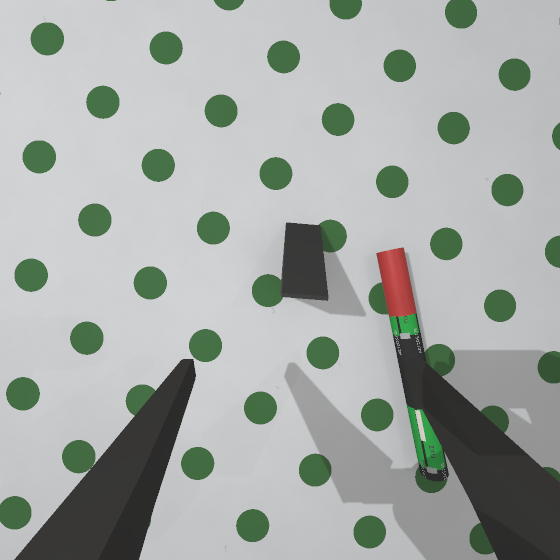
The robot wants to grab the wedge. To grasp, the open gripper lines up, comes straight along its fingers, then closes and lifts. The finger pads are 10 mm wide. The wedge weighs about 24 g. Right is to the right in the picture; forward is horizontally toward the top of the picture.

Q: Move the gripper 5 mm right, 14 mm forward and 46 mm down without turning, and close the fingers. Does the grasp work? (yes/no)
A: no

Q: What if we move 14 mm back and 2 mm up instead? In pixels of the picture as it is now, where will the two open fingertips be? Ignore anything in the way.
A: (193, 403) and (409, 401)
